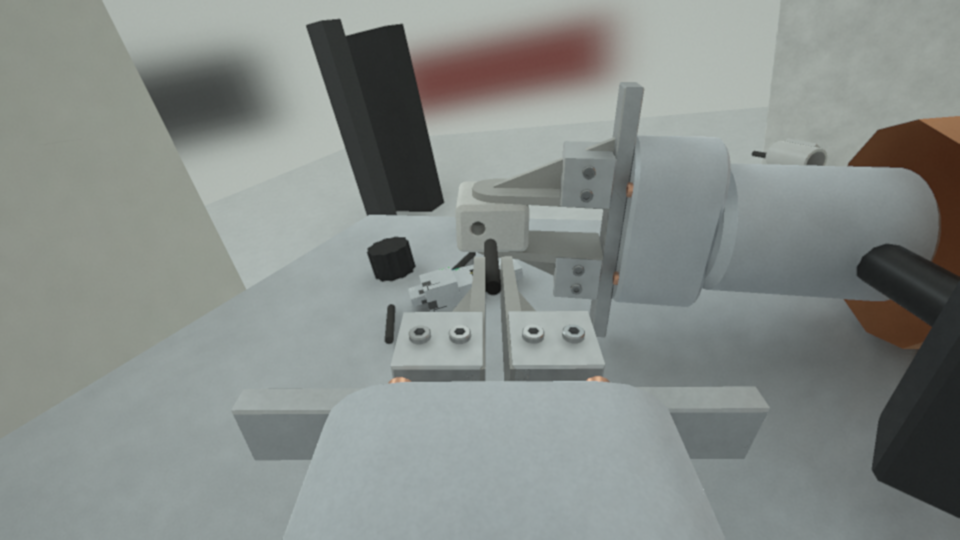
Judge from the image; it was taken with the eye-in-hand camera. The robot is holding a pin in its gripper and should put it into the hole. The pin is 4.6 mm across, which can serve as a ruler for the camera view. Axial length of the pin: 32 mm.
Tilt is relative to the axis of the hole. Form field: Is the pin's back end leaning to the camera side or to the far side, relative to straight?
The back end leans 3.4° to the camera side.

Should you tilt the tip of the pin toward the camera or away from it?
toward

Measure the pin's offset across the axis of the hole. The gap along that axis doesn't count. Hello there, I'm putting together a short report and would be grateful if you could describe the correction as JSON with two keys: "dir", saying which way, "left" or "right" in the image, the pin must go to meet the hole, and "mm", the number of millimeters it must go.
{"dir": "left", "mm": 4}

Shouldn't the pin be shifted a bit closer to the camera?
Yes

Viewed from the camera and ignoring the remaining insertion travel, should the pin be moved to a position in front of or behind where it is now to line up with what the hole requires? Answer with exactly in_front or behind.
in_front
